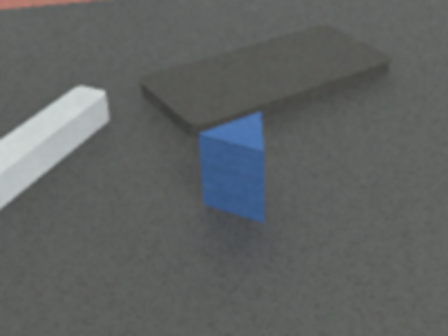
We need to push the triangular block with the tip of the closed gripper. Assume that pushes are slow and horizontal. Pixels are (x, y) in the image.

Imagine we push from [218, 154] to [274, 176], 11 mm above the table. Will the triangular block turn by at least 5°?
Yes.
